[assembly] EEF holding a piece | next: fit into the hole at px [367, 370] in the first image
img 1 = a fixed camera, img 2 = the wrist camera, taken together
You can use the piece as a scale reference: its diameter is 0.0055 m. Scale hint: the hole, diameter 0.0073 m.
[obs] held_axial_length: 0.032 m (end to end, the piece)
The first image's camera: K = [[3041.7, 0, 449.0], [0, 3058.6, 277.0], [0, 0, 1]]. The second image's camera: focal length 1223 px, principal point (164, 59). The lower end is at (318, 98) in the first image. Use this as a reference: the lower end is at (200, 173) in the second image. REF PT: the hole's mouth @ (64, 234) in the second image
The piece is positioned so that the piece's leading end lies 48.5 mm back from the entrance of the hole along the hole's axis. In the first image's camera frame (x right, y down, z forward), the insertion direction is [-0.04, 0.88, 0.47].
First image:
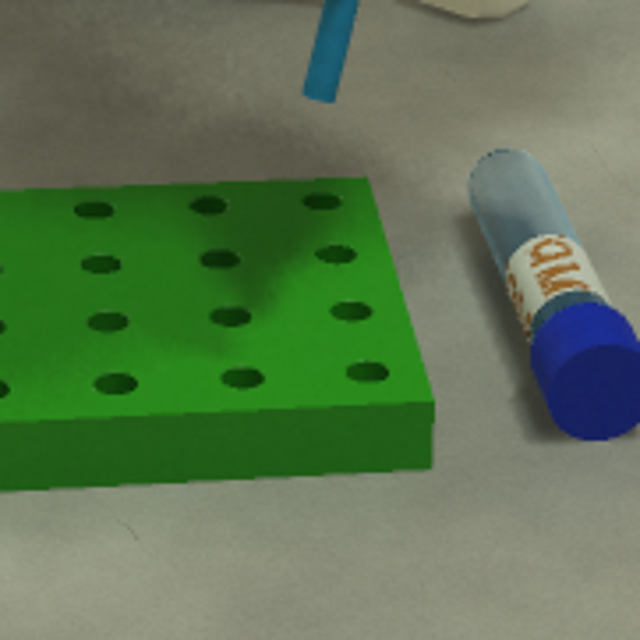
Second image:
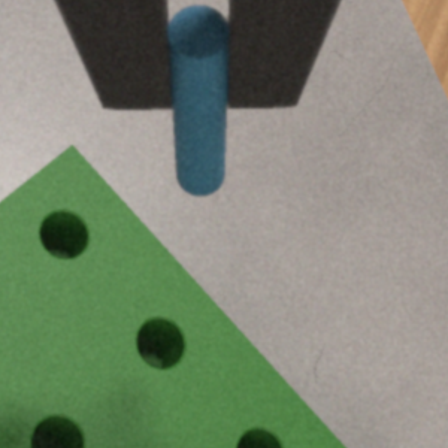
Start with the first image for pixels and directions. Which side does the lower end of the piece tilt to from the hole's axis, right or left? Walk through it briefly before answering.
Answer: Lower end at (318, 98)
10 mm back along its center line: (332, 38)
If it were straight, that would be at (319, 41)
The difference has a component of 13.6 px right
At about 6.23 px/mm, that's 13.6 / 6.23 = 2.2 mm
Its top leans asin(2.2 / 10) = 13° that way, so its lower end points left
Final answer: left
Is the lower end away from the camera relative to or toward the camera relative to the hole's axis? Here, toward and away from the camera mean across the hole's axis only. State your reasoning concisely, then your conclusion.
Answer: The first image: lower end at (318, 98), hole at (367, 370)
The second image: lower end at (200, 173), hole at (64, 234)
Let g be the gap along the axis, d the offset away from the first image's camera, and s the offset to the right in the first image
s ≈ -9.2 mm
In the first image it looks 43.6 mm out along the axis: 0.87 g + 0.5 d + 0.01 s = 43.6
In the second image it looks 14.5 mm out along the axis: 0.41 g - 0.86 d + 0.29 s = 14.5
Solving: g = 48.4 mm, d = 3.1 mm
Final answer: away
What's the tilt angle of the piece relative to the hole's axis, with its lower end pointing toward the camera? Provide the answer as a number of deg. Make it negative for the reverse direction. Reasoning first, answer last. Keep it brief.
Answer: If it were straight, the piece would be seen about 65° from end-on
It's seen about 82° from end-on
Its top leans 82 - 65 = 17° away from the camera, so its lower end points toward the camera
Final answer: +17
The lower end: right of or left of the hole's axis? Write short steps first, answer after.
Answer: Lower end at (318, 98), hole at (367, 370)
Gap along the axis ≈ 48.5 mm
Pushed straight in, it lands at (313, 360)
Its miss has a component of 54.8 px left
Scale that way ≈ 5.92 px/mm
Offset = 54.8 / 5.92 = 9.3 mm
Final answer: left
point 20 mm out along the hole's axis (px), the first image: (370, 265)
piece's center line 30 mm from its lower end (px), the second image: (198, 42)
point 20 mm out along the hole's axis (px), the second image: (103, 185)
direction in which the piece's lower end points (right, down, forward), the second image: [0.03, 0.47, 0.88]
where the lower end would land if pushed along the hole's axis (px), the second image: (82, 297)
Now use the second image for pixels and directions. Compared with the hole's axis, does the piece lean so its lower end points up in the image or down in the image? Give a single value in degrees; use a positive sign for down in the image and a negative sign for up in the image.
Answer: 0
